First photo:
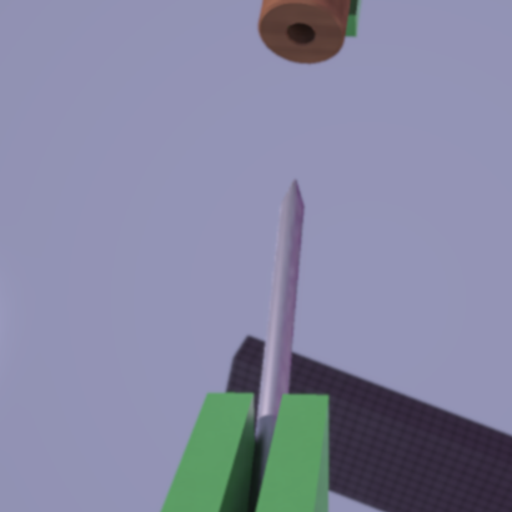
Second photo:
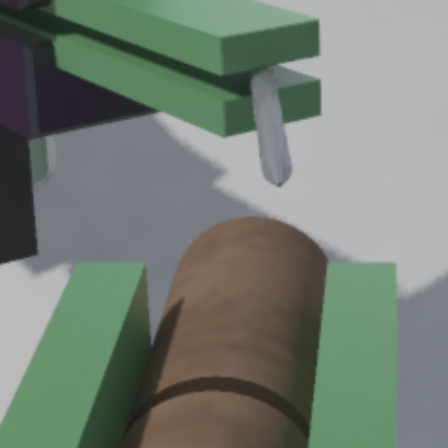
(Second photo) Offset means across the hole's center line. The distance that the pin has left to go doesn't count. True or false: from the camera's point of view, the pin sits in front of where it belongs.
False
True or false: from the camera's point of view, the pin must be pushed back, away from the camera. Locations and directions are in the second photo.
False
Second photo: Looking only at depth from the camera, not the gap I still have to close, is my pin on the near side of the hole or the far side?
It's on the far side.
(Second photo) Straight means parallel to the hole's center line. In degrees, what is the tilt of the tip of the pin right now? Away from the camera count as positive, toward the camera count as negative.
-5°
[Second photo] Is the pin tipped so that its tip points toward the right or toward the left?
Its tip points toward the right.
